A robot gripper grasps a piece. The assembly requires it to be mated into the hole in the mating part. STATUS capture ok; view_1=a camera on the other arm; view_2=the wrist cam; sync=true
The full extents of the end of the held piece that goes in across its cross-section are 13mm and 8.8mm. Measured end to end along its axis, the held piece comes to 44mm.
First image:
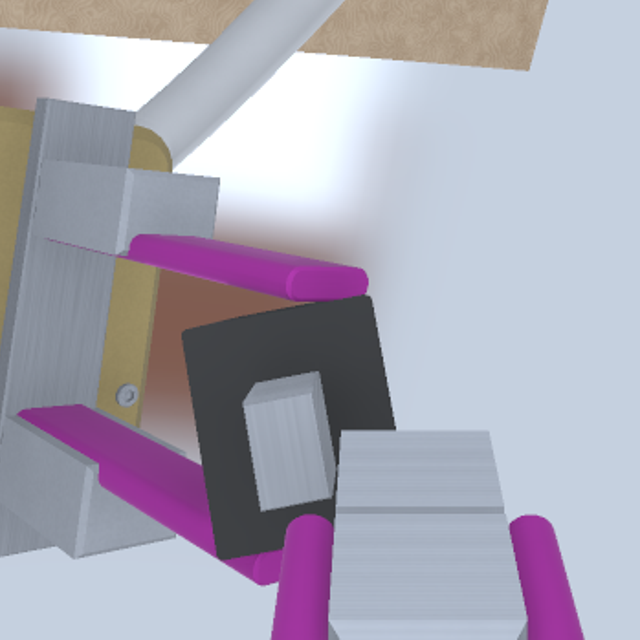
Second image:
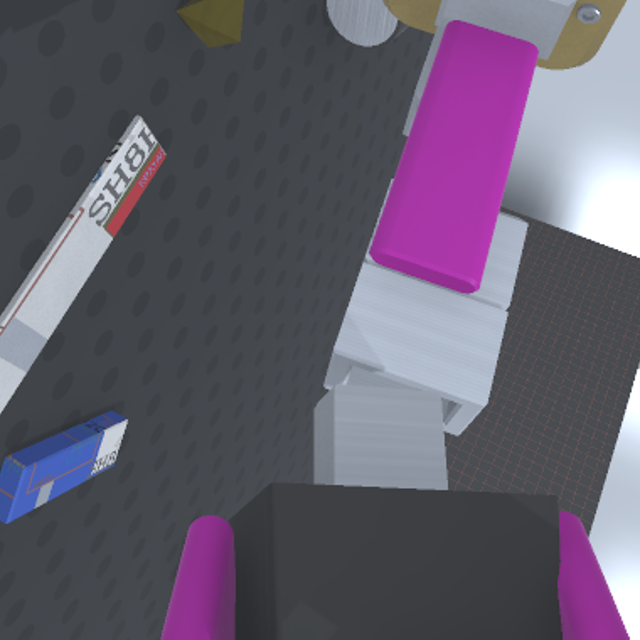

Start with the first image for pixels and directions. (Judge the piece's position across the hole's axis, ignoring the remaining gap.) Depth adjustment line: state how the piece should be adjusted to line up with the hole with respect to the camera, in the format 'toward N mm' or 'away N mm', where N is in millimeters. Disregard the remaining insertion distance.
away 2.9 mm
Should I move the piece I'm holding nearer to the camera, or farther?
I should move it farther.
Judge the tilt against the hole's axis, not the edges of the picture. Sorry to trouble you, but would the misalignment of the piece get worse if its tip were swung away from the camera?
No
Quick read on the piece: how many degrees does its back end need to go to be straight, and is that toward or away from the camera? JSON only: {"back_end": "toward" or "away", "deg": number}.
{"back_end": "toward", "deg": 19}
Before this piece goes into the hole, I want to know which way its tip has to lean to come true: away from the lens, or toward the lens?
Away from the lens
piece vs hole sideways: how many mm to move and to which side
15.4 mm, right
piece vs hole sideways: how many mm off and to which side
15.4 mm, left
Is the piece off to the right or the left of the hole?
It's off to the left.
